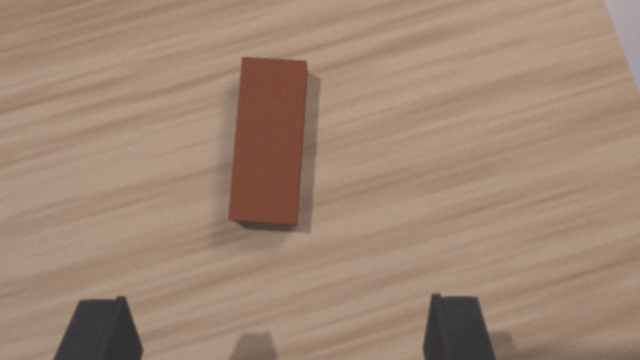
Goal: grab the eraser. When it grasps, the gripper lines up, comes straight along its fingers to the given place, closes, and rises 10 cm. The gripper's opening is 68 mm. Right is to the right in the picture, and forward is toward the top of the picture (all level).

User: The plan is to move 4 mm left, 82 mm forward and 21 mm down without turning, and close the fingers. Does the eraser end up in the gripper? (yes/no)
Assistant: no
